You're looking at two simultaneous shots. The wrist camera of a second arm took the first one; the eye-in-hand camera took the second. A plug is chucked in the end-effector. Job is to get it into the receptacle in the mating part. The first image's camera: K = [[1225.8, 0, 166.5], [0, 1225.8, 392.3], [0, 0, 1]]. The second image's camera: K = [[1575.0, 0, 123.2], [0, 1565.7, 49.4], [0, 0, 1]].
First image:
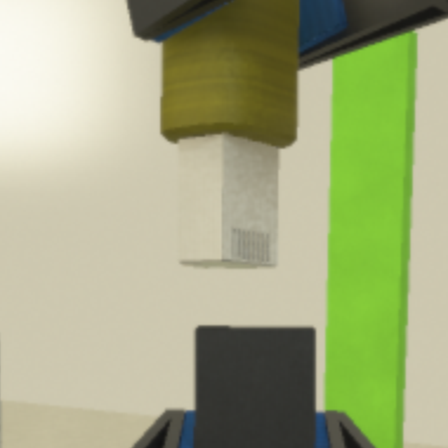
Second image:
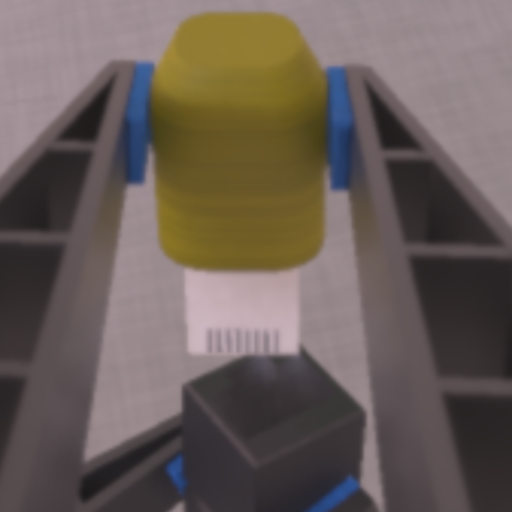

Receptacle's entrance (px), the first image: [255, 330]
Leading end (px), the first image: [228, 265]
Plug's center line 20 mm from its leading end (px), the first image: [230, 100]
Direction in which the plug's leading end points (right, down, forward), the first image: [-0.01, 1.00, 0.03]
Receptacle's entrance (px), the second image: [273, 395]
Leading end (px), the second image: [243, 332]
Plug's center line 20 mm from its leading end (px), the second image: [240, 193]
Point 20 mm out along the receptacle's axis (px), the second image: [279, 260]
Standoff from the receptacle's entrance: 7.8 mm
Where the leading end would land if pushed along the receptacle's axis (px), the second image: [242, 382]
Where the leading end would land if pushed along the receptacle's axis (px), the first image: [227, 328]
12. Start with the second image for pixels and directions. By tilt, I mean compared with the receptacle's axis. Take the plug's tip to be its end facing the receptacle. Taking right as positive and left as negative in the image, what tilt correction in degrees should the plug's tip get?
-2.0°
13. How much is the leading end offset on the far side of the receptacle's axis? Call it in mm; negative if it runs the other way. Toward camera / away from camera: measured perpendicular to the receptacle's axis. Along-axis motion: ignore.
1.6
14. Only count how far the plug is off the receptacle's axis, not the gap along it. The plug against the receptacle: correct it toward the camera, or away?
toward the camera
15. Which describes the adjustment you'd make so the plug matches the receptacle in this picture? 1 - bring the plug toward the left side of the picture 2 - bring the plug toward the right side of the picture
2
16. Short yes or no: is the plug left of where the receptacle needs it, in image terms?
Yes
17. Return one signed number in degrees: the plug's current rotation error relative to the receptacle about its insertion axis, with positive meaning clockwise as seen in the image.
35.3
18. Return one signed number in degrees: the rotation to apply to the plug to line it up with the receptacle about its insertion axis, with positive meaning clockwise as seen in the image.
-35.3
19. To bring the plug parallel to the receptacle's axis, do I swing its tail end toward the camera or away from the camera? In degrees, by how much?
Away, 1.5 degrees
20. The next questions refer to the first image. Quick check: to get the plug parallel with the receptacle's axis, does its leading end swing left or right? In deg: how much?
0.0 degrees
